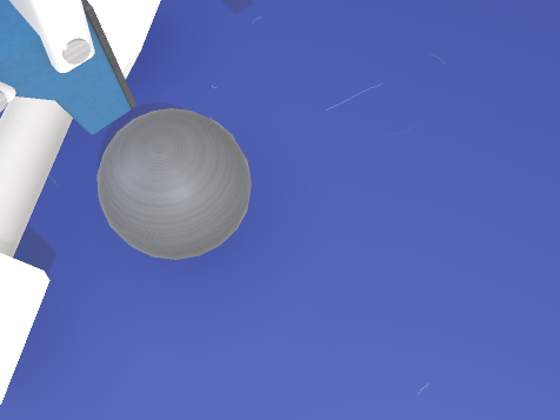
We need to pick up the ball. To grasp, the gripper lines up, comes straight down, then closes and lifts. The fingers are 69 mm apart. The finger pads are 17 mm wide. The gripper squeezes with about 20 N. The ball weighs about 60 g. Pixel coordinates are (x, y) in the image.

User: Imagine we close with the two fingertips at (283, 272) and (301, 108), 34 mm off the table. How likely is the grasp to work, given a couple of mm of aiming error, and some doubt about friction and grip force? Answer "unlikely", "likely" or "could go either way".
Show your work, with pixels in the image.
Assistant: Way in: clear.
Between the pads: nothing. They close 8 mm to the side of it.
Answer: unlikely
